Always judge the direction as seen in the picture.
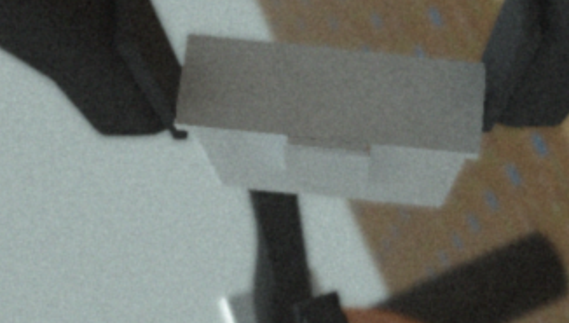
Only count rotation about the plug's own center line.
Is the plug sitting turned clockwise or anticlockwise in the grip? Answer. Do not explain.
Clockwise
